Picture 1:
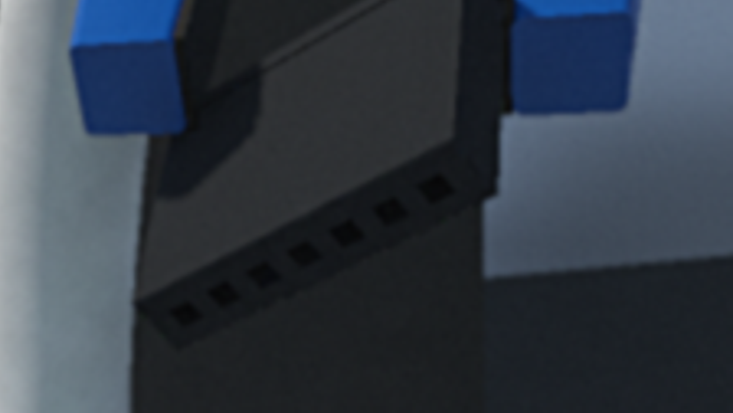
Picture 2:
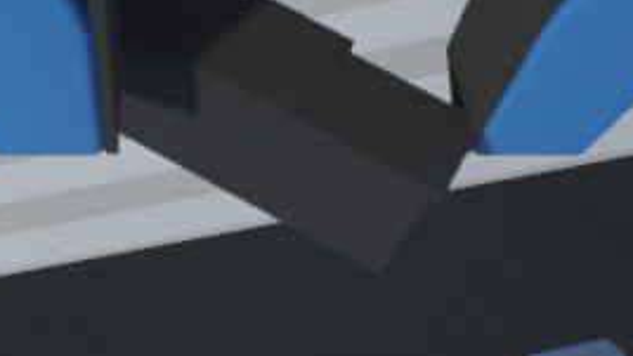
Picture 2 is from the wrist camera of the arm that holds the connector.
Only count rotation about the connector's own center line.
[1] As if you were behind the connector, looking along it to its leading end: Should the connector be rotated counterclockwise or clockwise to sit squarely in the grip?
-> Counterclockwise

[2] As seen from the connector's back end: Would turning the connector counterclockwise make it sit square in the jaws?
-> Yes
